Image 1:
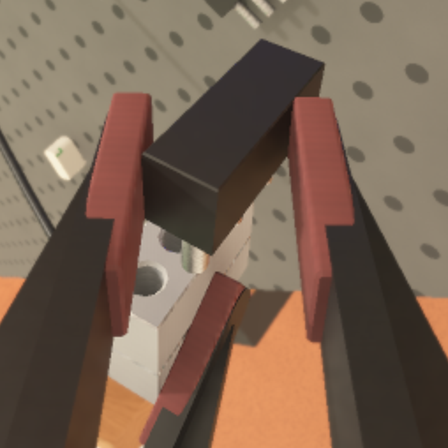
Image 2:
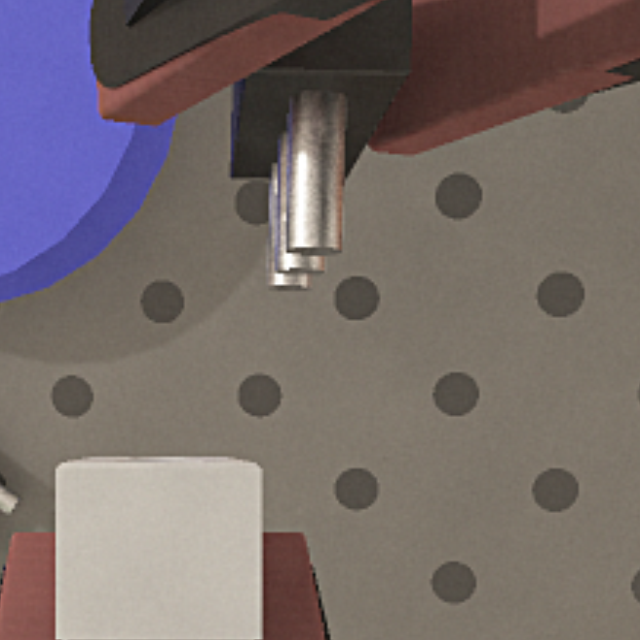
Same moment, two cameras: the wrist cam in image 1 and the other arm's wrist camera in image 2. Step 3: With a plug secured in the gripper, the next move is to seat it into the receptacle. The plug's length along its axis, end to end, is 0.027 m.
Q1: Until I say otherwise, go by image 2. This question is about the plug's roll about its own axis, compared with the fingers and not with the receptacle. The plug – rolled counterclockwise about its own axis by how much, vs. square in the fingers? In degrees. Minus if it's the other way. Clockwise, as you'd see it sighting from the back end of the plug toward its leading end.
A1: -30

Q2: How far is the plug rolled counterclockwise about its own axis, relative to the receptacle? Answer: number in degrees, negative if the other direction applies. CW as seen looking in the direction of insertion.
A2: -2

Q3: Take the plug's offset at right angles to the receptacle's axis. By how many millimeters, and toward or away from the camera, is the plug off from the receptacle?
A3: 3.3 mm toward the camera.

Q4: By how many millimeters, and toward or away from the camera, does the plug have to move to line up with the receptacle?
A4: 3.3 mm away from the camera.

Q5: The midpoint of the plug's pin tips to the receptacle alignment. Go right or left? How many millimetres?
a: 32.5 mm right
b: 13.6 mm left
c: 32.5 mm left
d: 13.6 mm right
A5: b

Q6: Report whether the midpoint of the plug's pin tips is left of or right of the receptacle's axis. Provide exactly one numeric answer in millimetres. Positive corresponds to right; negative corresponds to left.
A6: +13.6

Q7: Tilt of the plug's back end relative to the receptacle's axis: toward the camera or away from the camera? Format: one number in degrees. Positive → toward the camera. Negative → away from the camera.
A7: +1
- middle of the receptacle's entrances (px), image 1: (178, 237)
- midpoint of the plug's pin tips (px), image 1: (230, 216)
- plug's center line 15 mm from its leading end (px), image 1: (236, 157)
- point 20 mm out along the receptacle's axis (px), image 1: (180, 166)
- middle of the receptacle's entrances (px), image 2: (158, 459)
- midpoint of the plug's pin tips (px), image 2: (300, 271)
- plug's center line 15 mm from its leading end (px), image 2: (304, 115)
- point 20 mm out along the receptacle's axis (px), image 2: (158, 257)
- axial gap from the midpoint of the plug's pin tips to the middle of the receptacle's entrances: 17.9 mm
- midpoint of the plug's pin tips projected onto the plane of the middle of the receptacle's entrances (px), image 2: (301, 460)
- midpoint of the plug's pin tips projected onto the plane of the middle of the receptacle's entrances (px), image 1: (224, 279)

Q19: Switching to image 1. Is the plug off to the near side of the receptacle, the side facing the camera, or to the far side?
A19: near

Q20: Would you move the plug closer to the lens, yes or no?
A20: No

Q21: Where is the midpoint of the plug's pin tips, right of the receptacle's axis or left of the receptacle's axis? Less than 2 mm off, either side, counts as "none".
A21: right
